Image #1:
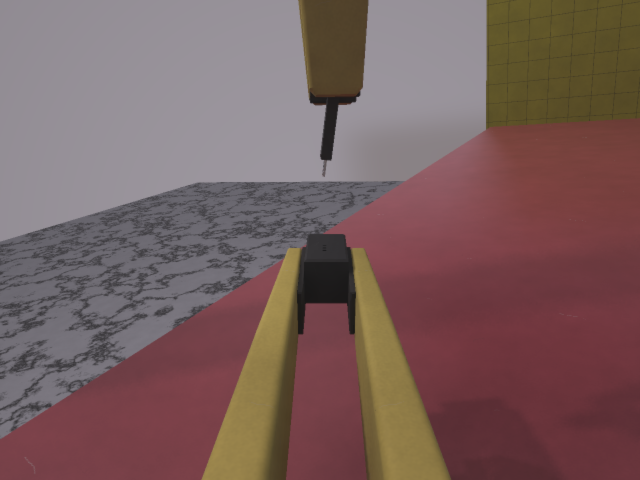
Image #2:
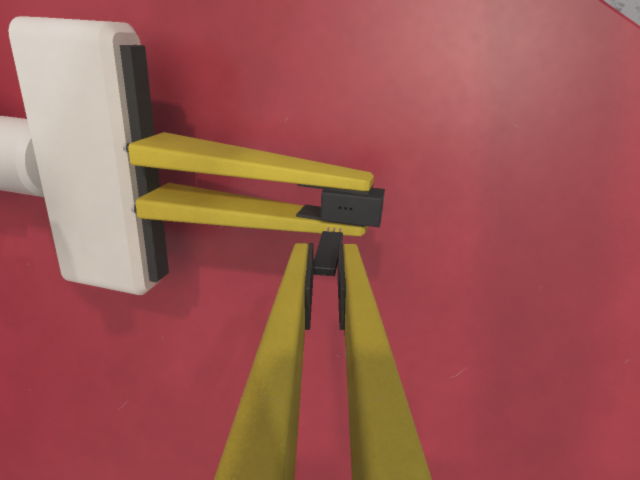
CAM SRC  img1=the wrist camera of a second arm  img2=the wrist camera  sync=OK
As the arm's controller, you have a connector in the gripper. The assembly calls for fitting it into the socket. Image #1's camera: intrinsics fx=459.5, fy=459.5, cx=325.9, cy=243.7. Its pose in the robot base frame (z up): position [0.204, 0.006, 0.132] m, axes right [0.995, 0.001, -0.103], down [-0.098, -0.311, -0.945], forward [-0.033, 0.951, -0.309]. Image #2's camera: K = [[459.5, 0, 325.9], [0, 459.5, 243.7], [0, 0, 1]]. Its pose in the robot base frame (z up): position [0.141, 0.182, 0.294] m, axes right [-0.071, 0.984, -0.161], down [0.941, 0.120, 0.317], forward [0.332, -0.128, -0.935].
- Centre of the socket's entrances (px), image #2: (345, 208)
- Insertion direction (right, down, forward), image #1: [0.00, 0.95, 0.32]
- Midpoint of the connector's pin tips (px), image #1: (323, 175)
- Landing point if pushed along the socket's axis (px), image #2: (343, 207)
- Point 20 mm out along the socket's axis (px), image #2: (339, 224)
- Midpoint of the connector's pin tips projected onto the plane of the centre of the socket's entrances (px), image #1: (323, 248)
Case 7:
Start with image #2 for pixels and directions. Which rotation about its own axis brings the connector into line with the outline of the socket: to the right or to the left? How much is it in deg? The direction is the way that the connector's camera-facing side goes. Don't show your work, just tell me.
Right, 2 degrees
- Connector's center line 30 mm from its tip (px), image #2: (324, 268)
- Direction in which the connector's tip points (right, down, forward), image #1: [-0.12, 0.95, 0.28]
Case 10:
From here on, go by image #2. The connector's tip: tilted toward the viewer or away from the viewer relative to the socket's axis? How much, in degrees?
Toward, 6 degrees
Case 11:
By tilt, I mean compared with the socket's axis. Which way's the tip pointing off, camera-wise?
Toward the camera.
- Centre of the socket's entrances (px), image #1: (324, 247)
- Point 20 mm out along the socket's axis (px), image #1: (324, 192)
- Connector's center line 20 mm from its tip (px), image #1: (331, 114)
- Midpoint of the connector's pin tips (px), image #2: (334, 228)
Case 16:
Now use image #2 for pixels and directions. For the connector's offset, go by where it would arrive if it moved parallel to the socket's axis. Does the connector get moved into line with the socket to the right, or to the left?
right
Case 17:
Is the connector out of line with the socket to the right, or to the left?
left
